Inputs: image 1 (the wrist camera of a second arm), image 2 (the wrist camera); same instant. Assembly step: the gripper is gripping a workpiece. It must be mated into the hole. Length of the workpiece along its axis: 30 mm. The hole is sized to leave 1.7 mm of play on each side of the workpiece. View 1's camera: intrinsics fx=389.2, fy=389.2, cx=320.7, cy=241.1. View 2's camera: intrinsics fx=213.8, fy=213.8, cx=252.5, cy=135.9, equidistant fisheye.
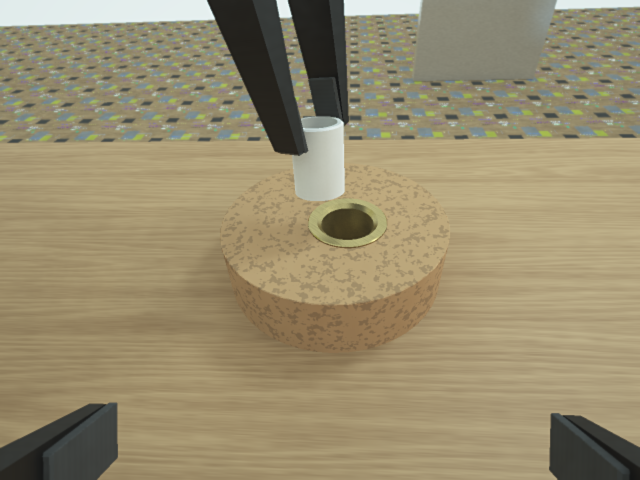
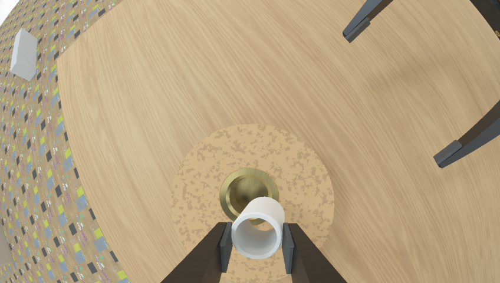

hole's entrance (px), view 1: (347, 220)
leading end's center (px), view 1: (320, 190)
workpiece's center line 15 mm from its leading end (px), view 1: (318, 157)
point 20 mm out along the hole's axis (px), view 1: (347, 184)
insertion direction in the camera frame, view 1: [0.04, 0.76, 0.65]
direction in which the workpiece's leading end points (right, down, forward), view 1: [0.05, 0.85, 0.52]
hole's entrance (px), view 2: (248, 197)
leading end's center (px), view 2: (264, 216)
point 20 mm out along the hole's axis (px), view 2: (246, 201)
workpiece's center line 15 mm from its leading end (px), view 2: (260, 225)
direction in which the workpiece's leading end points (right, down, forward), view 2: [0.17, 0.06, 0.98]
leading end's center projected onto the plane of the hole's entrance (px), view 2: (264, 210)
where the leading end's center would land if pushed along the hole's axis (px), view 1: (321, 224)
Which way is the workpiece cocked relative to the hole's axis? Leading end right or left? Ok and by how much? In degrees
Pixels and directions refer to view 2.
7 deg right
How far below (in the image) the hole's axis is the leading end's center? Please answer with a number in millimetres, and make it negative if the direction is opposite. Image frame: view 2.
8.2
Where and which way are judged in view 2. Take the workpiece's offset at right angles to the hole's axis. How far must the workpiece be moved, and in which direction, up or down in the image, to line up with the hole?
8.2 mm up
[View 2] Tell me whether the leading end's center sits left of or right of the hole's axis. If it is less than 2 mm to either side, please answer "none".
right
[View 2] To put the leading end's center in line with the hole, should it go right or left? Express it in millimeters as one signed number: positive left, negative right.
9.7
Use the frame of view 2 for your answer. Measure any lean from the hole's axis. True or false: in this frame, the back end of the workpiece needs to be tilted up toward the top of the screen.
True
